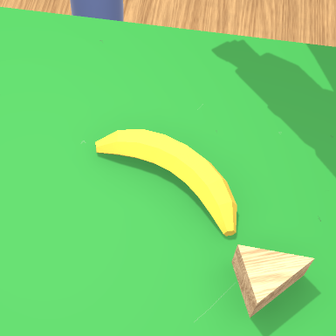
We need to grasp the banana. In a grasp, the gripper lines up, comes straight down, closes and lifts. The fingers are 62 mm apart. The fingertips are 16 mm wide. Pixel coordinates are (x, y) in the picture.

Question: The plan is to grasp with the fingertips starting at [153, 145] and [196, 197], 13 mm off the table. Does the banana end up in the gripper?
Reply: No.
